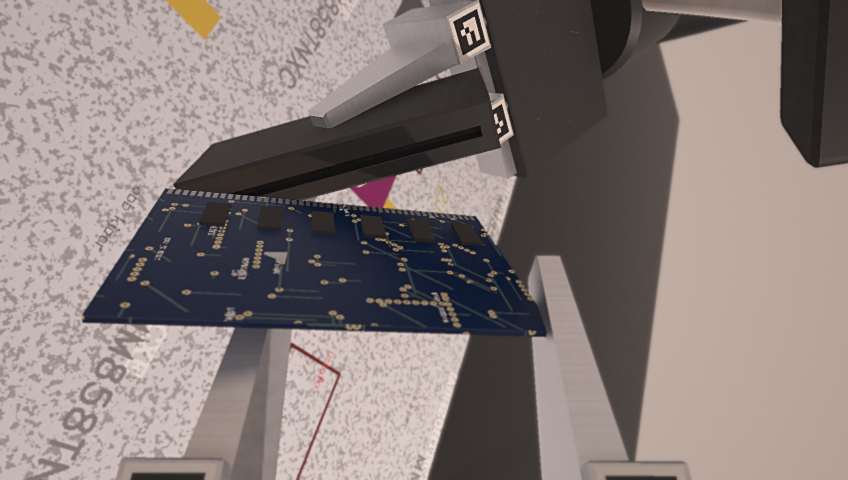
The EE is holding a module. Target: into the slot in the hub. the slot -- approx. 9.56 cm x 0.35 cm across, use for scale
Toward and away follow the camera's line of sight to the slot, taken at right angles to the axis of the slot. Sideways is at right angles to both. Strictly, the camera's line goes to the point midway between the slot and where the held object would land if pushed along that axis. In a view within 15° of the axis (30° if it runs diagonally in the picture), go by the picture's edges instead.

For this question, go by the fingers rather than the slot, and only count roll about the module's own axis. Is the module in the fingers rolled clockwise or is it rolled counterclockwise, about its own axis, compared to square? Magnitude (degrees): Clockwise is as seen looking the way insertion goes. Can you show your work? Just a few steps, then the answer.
Across its leading end, its midline runs from (174, 191) to (468, 217)
Square in the fingers, that would run from (177, 214) to (471, 197)
So it's rolled about 9° clockwise
So: 9° clockwise

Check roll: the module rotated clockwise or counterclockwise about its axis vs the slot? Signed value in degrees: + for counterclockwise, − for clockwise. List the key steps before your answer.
Across its leading end, its midline runs from (174, 191) to (468, 217)
Matched to the slot, that would run from (192, 253) to (467, 158)
So it's rolled about 26° clockwise
So: -26

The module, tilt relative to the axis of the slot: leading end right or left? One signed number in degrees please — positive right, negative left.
-9

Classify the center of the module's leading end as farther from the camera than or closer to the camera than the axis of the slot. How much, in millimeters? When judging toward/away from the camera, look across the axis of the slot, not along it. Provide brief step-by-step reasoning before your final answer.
Leading end at (331, 205), slot at (336, 170)
Gap along the axis ≈ 12.6 mm
Pushed straight in, it lands at (337, 188)
Its miss has a component of 16.5 px farther from the camera
Scale that way ≈ 2.79 px/mm
Offset = 16.5 / 2.79 = 5.9 mm
So: 5.9 mm farther

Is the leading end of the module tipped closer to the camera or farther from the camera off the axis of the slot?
Farther

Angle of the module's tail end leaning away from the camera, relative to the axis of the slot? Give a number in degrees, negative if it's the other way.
-8
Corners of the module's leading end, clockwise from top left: (174, 188), (468, 215), (467, 219), (174, 193)
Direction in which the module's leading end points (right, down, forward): [-0.20, -0.44, 0.88]
